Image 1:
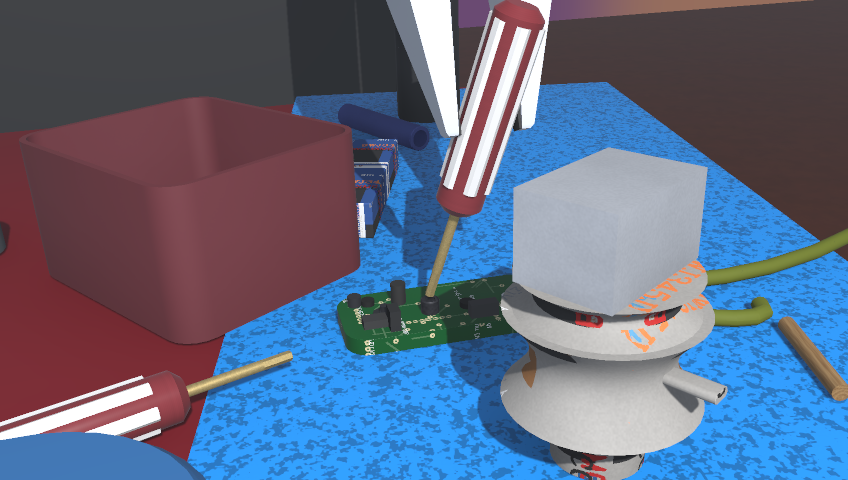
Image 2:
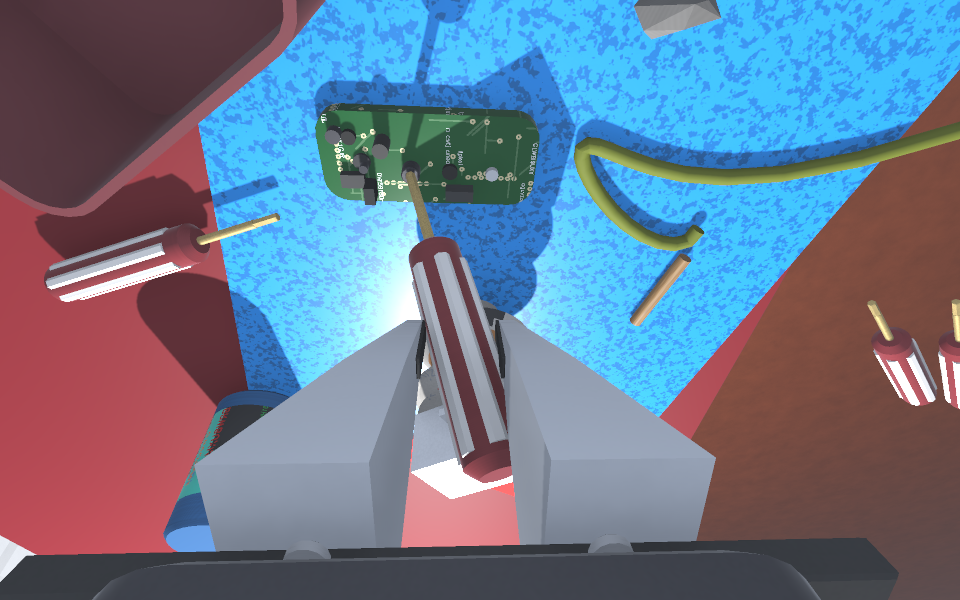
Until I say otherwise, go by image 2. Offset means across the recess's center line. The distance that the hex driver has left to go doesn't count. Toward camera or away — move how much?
1.0 mm away from the camera.
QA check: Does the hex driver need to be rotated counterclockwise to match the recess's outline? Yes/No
Yes
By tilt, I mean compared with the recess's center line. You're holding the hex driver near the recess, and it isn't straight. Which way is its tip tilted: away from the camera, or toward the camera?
toward
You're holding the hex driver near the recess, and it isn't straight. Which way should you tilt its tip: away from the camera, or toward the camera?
away
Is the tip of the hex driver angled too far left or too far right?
Too far left
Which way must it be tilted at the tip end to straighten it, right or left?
right
